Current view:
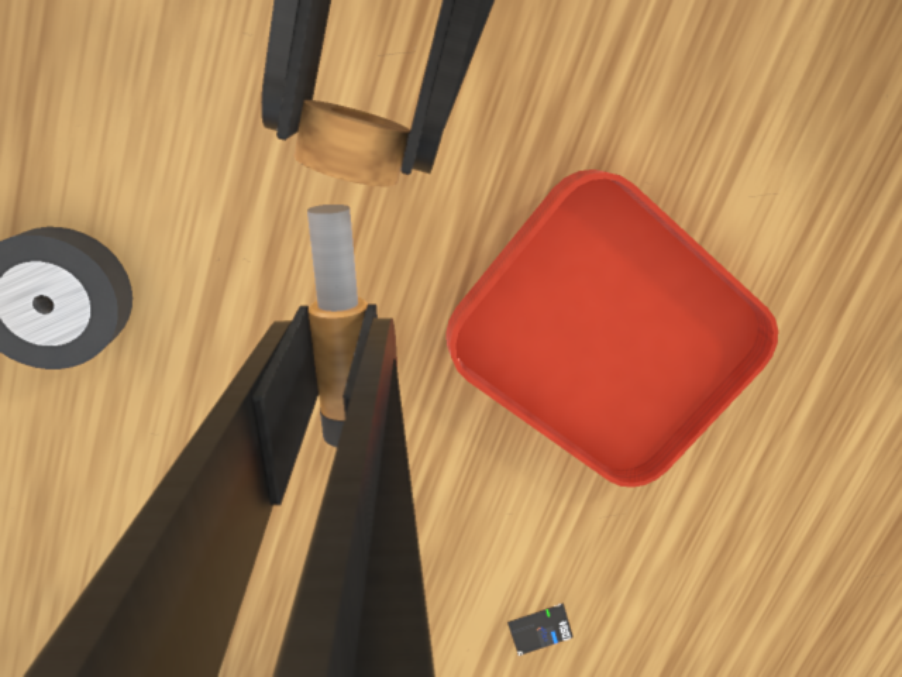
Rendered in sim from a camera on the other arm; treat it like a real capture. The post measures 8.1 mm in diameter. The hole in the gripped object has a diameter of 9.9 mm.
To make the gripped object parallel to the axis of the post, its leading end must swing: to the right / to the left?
right

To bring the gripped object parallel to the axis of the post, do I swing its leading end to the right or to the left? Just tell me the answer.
right

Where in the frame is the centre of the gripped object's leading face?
[346, 170]

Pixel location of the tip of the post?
[328, 208]

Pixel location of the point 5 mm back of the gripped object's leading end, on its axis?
[352, 142]

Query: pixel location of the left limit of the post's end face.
[307, 210]

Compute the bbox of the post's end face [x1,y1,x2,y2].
[307, 204, 349, 213]

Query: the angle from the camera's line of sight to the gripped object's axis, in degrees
79°

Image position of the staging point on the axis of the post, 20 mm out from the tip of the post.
[317, 96]

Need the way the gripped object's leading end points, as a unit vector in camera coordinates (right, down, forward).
[-0.27, 0.89, 0.38]

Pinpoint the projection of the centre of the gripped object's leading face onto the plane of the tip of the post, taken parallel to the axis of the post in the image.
[349, 210]

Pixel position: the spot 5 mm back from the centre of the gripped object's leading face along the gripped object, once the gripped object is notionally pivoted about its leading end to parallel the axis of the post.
[343, 141]
